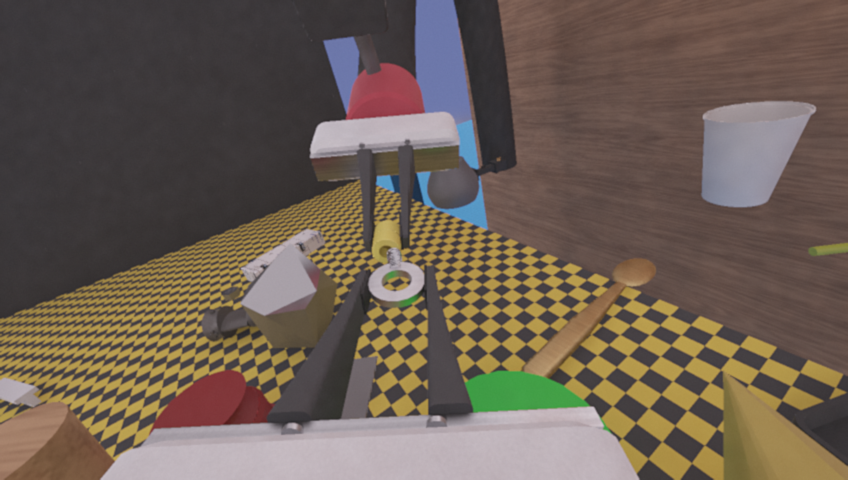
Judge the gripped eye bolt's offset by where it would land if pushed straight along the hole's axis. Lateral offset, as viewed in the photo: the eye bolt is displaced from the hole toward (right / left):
Right
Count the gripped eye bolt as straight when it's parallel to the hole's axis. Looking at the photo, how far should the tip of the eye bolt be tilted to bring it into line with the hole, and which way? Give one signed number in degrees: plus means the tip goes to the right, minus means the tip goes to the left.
5°
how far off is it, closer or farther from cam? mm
closer, 2 mm
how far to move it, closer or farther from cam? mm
farther, 2 mm
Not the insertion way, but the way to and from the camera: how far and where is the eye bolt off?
2 mm too close to the camera
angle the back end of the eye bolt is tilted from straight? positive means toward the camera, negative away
-6°
